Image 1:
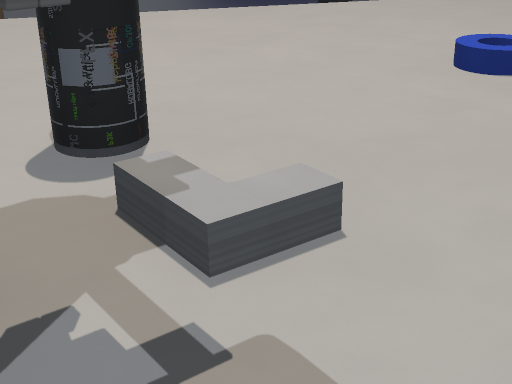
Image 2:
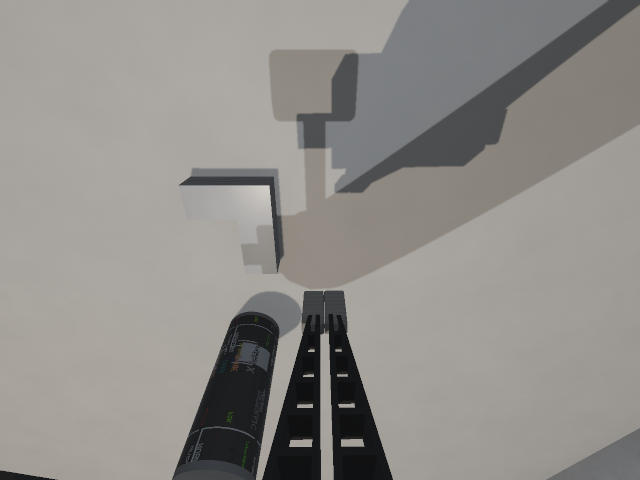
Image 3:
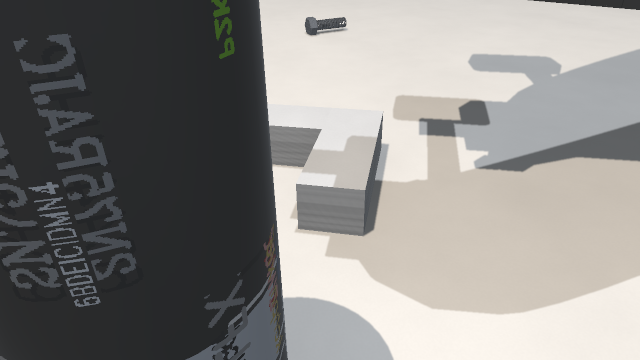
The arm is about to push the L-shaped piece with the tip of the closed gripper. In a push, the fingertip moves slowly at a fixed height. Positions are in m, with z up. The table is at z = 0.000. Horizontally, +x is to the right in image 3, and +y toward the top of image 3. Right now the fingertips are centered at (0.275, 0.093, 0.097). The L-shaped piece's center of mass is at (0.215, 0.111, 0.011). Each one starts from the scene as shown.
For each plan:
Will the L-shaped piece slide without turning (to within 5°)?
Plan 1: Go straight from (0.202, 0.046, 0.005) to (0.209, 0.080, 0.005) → Yes.
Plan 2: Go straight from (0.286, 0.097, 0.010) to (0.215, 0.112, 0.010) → Yes.
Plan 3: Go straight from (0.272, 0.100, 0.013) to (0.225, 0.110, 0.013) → Yes.
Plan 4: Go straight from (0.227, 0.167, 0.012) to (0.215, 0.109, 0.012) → Yes.
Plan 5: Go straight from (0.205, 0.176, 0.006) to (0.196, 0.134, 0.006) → No.
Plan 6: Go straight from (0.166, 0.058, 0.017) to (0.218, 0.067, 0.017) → No.
